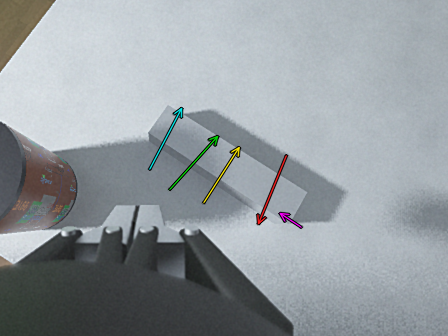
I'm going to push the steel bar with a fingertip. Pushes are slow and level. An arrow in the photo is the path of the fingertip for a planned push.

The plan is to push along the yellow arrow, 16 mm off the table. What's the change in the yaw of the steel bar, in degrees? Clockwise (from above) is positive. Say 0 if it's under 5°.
-35
